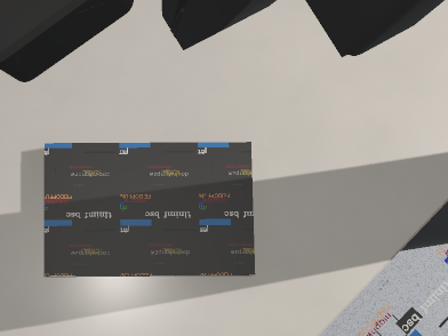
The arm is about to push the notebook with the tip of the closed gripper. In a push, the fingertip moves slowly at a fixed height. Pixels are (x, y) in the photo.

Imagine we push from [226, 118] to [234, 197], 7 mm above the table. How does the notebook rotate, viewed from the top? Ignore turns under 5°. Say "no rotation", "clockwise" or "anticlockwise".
clockwise
